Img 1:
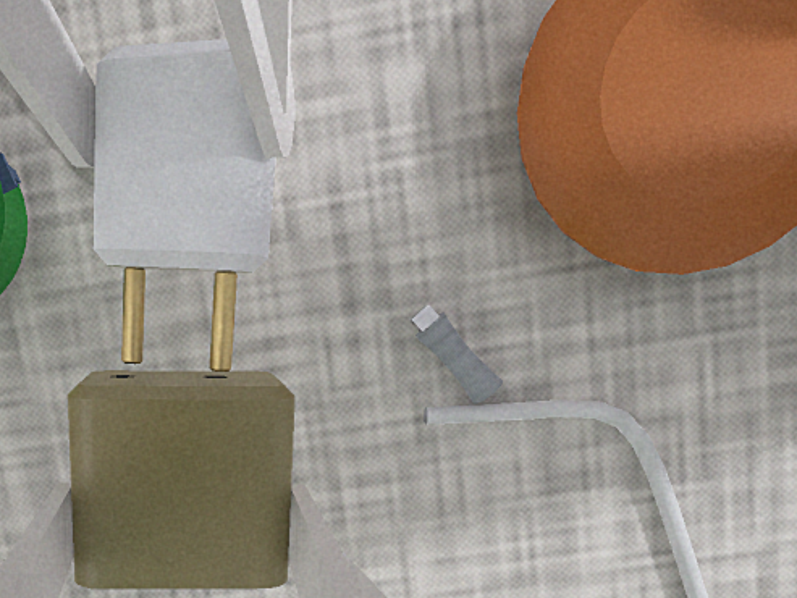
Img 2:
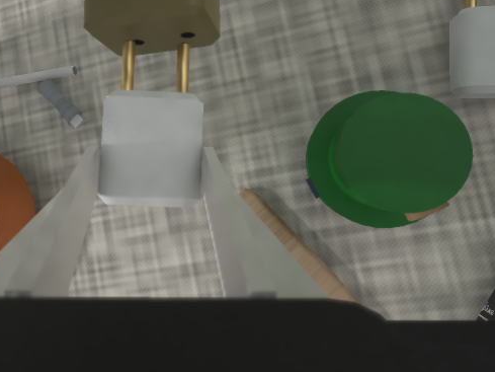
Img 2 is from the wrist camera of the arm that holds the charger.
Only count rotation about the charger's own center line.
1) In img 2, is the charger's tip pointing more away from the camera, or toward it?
Away
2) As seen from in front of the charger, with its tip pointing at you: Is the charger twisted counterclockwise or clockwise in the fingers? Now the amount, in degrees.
0 degrees
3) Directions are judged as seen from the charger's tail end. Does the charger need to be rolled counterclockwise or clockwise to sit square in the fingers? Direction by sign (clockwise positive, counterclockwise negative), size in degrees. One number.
0
